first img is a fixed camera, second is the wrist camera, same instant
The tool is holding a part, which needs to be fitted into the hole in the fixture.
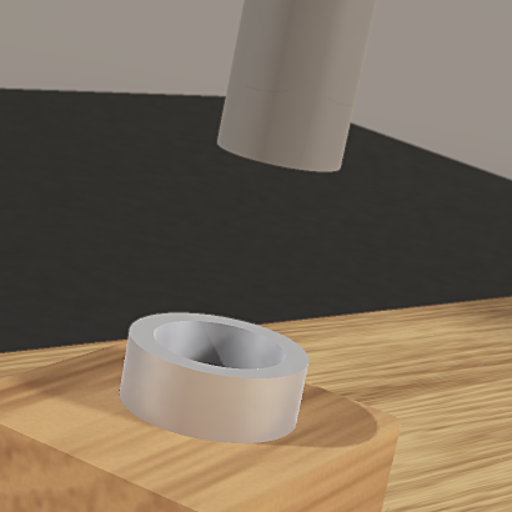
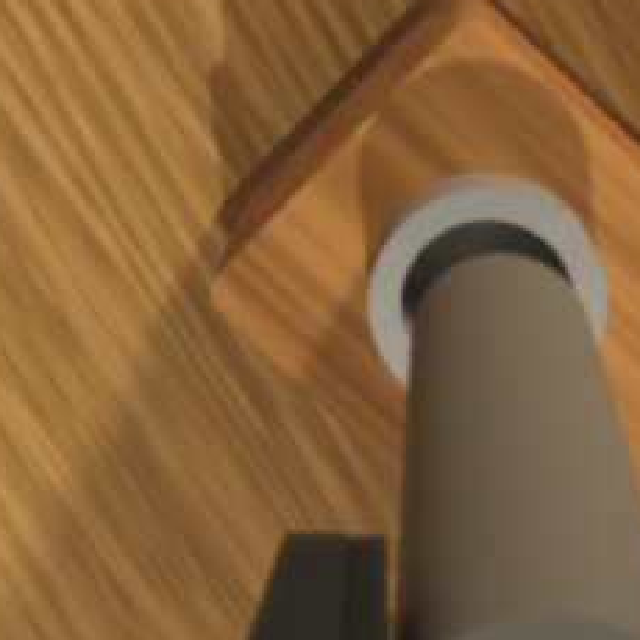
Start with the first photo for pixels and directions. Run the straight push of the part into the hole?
Not yet. Move the part 3.6 mm to the left and 0.9 mm nearer to the camera. Then guide it straight in.
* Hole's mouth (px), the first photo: (219, 344)
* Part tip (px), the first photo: (278, 154)
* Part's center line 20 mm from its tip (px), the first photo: (306, 20)
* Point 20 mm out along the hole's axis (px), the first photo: (242, 220)
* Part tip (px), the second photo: (500, 342)
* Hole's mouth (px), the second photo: (487, 305)
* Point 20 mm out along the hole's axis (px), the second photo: (495, 349)
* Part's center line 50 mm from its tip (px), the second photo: (518, 490)
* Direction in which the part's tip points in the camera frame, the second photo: [0.10, -0.14, 0.98]
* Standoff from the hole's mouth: 30.7 mm
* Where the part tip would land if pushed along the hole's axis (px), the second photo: (487, 274)
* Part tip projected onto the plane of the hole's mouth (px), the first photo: (242, 346)

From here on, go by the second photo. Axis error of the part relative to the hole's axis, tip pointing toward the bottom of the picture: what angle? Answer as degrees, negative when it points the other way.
1
